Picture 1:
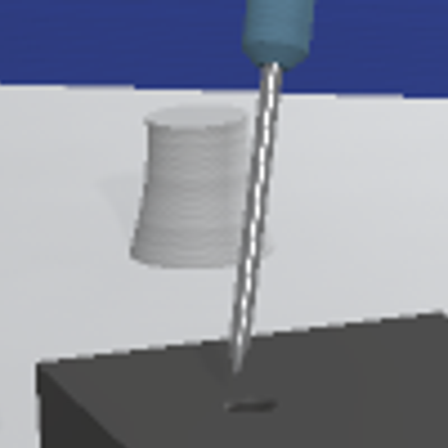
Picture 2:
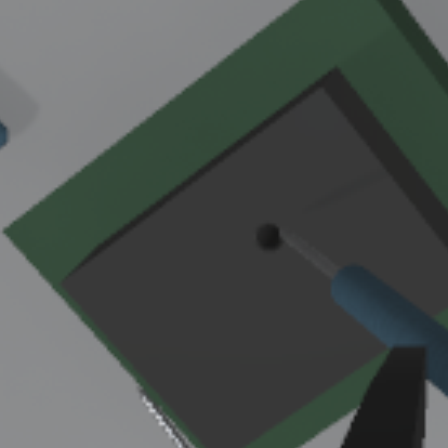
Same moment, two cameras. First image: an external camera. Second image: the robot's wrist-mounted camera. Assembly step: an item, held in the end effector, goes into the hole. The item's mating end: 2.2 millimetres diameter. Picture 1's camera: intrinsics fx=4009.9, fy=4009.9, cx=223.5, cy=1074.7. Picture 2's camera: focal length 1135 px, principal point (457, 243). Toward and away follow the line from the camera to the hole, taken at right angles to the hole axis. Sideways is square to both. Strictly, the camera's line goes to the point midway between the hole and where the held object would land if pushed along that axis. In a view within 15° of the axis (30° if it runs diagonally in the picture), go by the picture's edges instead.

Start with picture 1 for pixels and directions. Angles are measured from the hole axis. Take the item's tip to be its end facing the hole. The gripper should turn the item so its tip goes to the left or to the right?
So the tip goes to the right.

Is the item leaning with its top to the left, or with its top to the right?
Top to the right

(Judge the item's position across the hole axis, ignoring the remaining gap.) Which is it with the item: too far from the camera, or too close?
Too far from the camera, 3 mm.

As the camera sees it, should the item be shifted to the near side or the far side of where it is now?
the near side

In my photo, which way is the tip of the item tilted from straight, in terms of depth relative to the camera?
Toward the camera

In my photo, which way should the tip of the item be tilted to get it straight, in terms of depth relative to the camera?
Away from the camera

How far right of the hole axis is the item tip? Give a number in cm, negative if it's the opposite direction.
-0.2
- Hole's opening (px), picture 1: (251, 405)
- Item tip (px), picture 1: (235, 373)
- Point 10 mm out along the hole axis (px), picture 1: (247, 314)
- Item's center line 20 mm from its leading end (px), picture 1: (257, 192)
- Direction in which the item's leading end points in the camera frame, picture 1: [-0.12, 0.99, -0.02]
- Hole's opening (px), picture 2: (268, 237)
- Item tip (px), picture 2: (279, 229)
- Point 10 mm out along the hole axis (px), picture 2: (259, 253)
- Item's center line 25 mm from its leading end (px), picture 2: (328, 267)
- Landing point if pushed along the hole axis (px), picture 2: (281, 225)
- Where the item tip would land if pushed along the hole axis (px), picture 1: (236, 396)

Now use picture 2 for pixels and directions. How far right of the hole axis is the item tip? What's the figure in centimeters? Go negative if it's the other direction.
0.1

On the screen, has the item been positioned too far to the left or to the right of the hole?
It has been positioned too far to the right.
